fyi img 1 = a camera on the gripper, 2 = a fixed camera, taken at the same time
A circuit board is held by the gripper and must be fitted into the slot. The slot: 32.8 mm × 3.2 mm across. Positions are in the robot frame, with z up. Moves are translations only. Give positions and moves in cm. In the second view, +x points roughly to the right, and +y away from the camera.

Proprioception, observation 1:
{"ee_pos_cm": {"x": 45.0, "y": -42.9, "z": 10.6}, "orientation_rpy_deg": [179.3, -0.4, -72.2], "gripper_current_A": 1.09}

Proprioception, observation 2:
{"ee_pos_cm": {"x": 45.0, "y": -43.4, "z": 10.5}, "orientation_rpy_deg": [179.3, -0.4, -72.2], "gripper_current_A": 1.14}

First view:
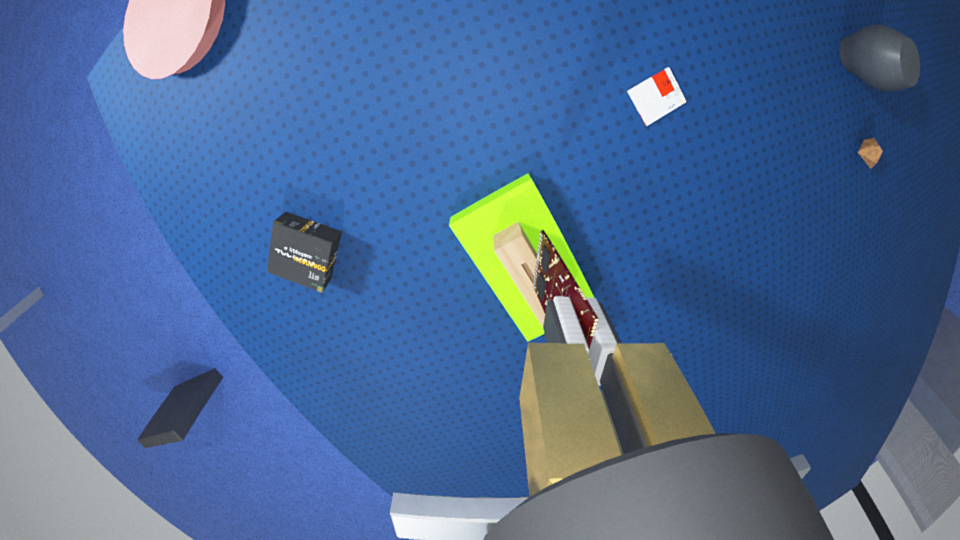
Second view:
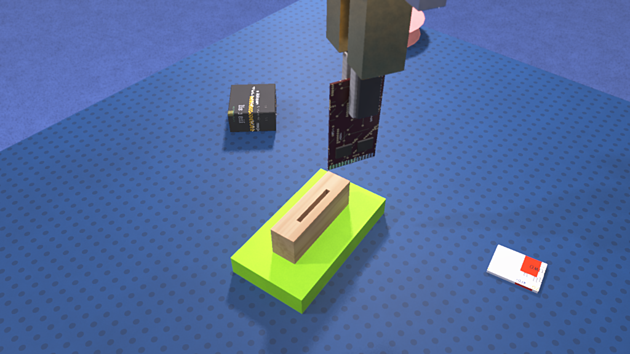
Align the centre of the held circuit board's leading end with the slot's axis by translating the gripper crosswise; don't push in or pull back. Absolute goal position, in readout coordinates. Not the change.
{"x": 42.6, "y": -44.8, "z": 10.5}
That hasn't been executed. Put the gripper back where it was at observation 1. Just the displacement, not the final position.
{"x": 0.0, "y": 0.5, "z": 0.1}
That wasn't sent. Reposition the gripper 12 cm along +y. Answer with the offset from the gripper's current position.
{"x": 0.0, "y": 12.0, "z": 0.0}
